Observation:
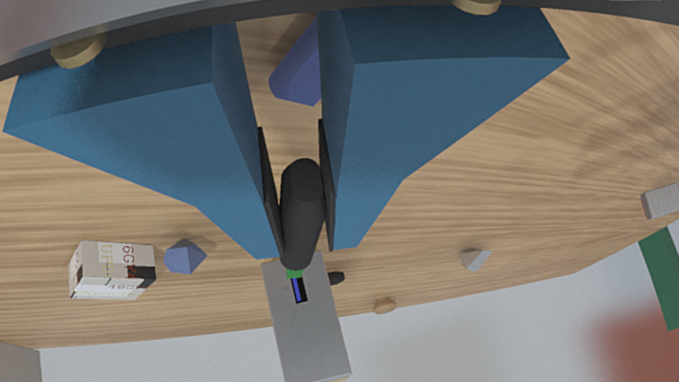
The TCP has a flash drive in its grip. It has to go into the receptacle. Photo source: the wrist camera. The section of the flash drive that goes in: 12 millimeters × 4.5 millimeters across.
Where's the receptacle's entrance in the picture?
x=298, y=287

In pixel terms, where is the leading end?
x=292, y=258

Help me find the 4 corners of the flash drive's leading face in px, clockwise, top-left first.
x=282, y=240, x=297, y=239, x=301, y=277, x=286, y=278

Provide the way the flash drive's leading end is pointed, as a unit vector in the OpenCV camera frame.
[-0.06, 0.35, 0.94]

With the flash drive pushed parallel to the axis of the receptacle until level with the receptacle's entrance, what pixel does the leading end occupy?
x=298, y=287

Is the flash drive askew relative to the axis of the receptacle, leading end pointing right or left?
left

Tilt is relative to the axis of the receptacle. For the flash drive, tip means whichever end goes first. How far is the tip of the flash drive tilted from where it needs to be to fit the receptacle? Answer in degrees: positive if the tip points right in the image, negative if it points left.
-7°

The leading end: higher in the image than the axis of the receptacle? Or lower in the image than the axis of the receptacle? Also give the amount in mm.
lower, 0.1 mm

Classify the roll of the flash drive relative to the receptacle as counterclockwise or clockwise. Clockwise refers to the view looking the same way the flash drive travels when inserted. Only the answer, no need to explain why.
clockwise
